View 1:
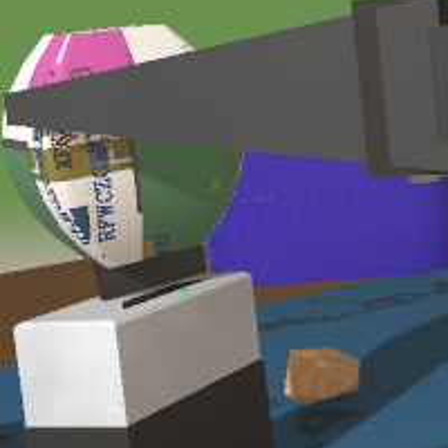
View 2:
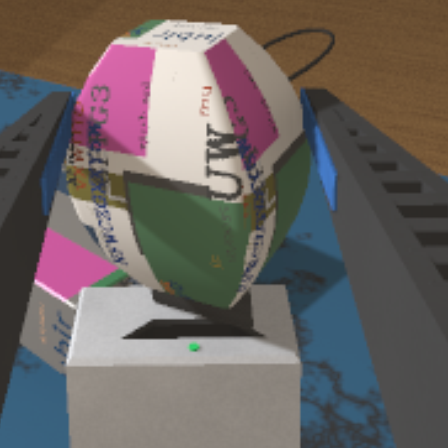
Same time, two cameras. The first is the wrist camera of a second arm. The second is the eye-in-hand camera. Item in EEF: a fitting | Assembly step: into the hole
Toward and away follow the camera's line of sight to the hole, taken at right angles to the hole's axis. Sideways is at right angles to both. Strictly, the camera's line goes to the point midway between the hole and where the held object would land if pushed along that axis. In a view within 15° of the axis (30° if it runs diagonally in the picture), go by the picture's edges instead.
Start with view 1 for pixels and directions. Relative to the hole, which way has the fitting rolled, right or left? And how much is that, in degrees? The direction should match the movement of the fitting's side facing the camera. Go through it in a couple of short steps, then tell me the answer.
Across its tip, its midline runs from (102, 299) to (199, 272)
Matched to the hole, that would run from (118, 301) to (183, 271)
So it's rolled about 30° left
=> Left, 30 deg

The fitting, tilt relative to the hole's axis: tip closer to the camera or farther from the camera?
Farther

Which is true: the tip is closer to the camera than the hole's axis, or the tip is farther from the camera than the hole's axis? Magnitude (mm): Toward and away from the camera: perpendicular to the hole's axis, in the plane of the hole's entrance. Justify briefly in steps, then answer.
View 1: tip at (152, 285), hole at (159, 292)
View 2: tip at (206, 311), hole at (193, 328)
Let g be the gap along the axis, d the offset away from view 1's camera, and s the offset to the right in view 1
s ≈ -1.3 mm
In view 1 it looks 1.9 mm out along the axis: 0.98 g + 0.18 d = 1.9
In view 2 it looks 2.7 mm across the axis (right is positive): 0.77 d + 0.64 s = 2.7
Solving: g = 1.1 mm, d = 4.6 mm
=> Farther, 4.6 mm

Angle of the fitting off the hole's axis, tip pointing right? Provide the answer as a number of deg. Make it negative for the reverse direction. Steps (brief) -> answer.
Tip at (152, 285)
50 mm back along its center line: (113, 73)
If it were straight, that would be at (126, 71)
The difference has a component of 13.0 px left
At about 5.08 px/mm, that's 13.0 / 5.08 = 2.6 mm
Its top leans asin(2.6 / 50) = 3° that way, so its tip points right
=> 3
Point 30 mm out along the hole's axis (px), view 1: (144, 163)
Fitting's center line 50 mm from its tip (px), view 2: (180, 83)
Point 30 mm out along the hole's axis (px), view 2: (191, 192)
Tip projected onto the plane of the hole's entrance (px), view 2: (206, 315)
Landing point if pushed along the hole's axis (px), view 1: (153, 290)

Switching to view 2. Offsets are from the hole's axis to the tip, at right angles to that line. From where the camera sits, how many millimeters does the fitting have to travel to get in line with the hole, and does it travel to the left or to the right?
2.7 mm, to the left

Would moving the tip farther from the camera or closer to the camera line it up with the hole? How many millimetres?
Closer, 4.0 mm

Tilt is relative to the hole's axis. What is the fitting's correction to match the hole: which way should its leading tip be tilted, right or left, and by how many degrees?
Left, 5 degrees

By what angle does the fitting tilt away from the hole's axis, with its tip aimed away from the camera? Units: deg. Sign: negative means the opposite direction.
0
